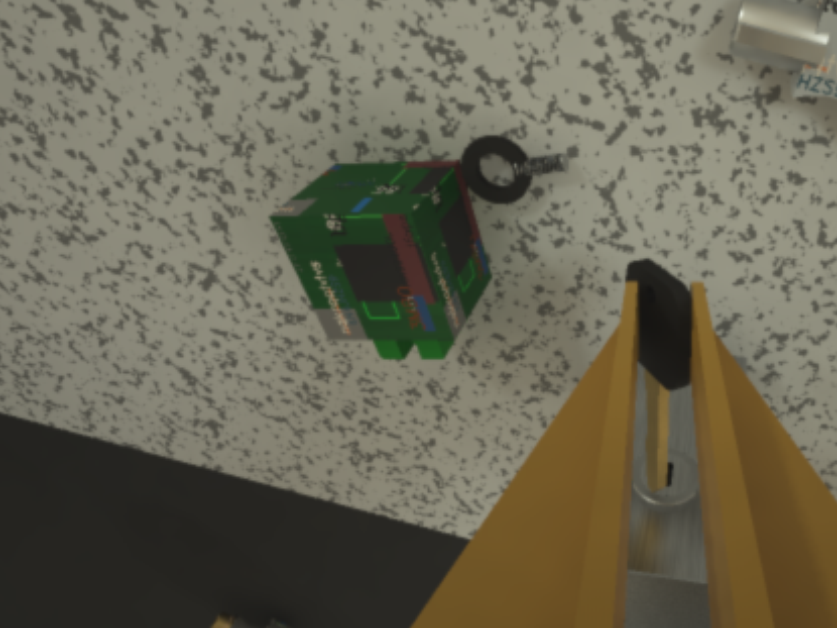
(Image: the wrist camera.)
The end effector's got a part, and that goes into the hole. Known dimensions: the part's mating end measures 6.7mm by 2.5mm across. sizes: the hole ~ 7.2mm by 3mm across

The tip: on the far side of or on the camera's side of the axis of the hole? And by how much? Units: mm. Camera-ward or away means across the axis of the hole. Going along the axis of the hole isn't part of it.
camera's side, 6 mm
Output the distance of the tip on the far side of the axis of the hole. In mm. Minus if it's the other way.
-6
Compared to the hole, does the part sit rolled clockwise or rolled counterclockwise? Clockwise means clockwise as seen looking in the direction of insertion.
counterclockwise
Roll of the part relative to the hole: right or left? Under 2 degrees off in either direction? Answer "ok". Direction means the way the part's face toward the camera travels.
right
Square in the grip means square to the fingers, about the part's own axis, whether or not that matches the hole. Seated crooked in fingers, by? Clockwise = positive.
-28.2°
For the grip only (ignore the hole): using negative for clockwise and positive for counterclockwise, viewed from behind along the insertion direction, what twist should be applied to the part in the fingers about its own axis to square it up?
-28.2°
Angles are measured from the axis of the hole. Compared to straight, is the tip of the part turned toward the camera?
Yes
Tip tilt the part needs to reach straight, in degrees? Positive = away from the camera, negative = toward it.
+10.8°
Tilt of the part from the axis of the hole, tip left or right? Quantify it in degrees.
right, 3.2 degrees
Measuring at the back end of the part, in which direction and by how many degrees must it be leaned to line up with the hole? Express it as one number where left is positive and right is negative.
-3.2°
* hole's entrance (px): (666, 474)
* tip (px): (654, 488)
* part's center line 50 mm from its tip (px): (658, 292)
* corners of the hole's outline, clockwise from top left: (661, 461), (673, 463), (670, 487), (658, 485)
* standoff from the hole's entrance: 2 mm
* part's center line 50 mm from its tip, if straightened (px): (669, 318)
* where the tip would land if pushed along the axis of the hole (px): (654, 494)
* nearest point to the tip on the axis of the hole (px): (666, 468)
